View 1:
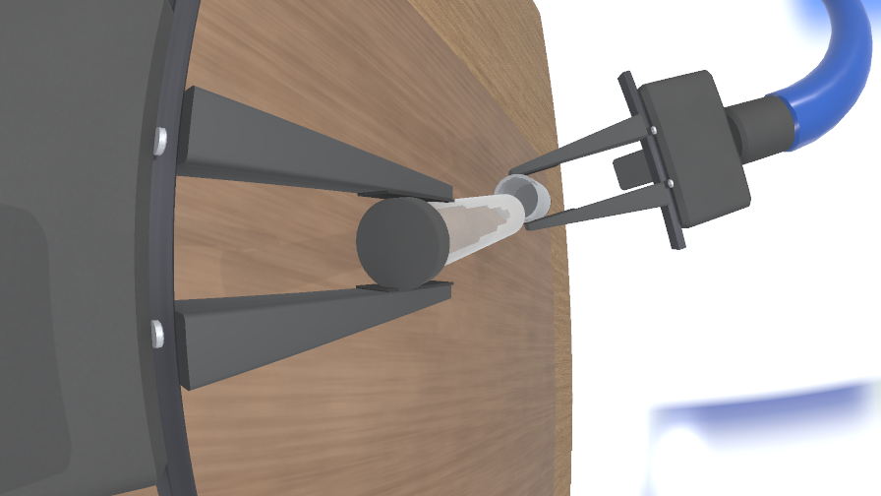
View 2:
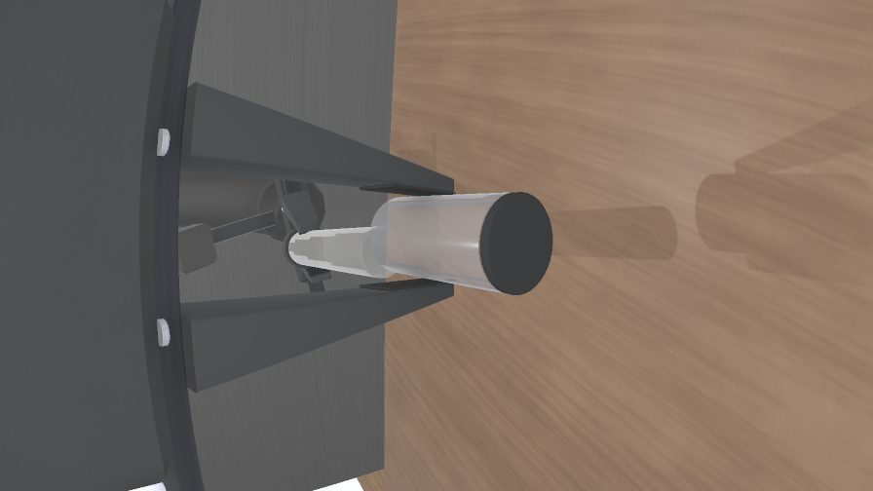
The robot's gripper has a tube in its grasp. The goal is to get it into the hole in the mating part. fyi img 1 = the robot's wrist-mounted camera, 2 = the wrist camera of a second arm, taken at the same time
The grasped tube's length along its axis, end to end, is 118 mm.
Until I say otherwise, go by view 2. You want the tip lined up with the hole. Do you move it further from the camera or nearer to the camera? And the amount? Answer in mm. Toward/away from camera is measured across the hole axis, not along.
6 mm nearer

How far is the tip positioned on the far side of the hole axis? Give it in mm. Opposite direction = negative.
6

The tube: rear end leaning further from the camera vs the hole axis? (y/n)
Yes

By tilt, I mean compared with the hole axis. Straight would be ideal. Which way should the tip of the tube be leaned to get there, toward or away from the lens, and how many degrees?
Away from the lens, 5°

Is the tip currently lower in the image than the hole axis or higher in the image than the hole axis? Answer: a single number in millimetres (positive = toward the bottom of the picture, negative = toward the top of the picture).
7

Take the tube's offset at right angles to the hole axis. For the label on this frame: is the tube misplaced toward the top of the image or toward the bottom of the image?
Bottom
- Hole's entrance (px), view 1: x=517, y=198
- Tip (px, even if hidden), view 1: x=505, y=214
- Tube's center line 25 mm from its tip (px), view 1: x=491, y=218
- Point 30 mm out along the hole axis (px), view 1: x=507, y=196
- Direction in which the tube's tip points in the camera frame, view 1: [0.39, -0.12, 0.91]
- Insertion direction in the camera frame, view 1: [0.34, -0.05, 0.94]
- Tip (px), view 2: x=383, y=252
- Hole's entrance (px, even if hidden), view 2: x=402, y=234
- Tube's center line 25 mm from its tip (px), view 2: x=358, y=251
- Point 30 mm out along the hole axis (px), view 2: x=362, y=231
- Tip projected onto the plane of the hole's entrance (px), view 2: x=414, y=256
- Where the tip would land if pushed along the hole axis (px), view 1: x=512, y=214
